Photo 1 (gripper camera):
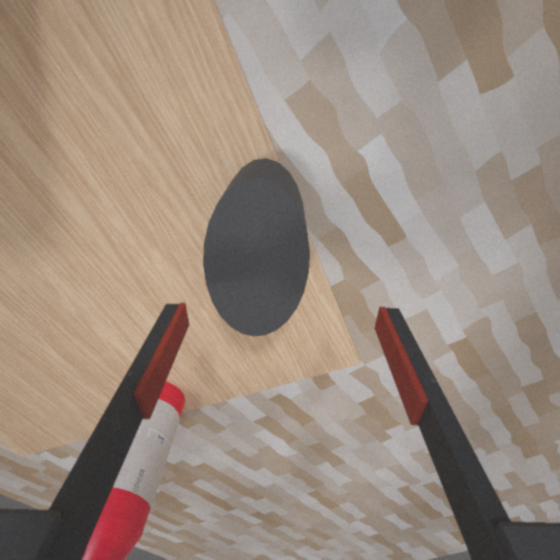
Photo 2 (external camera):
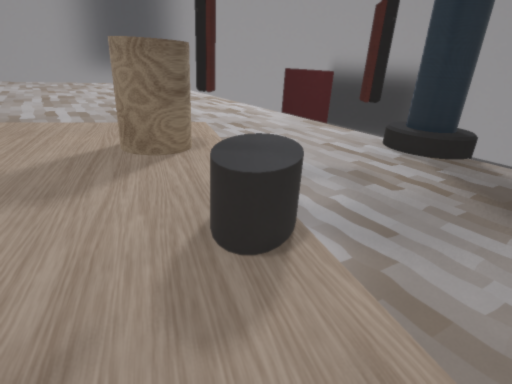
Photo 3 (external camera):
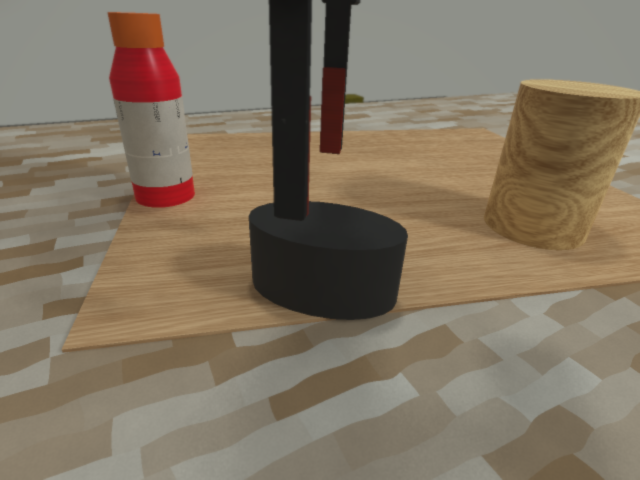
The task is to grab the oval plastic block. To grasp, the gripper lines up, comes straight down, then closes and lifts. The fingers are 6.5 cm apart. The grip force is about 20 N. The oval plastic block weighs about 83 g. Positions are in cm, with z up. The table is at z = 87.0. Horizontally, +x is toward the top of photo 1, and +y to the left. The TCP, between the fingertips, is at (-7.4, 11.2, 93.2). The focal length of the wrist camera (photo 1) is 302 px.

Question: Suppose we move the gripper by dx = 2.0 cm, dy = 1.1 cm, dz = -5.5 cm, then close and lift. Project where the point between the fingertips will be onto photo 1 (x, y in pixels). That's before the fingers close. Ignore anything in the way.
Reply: (260, 208)

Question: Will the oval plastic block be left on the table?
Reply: No.
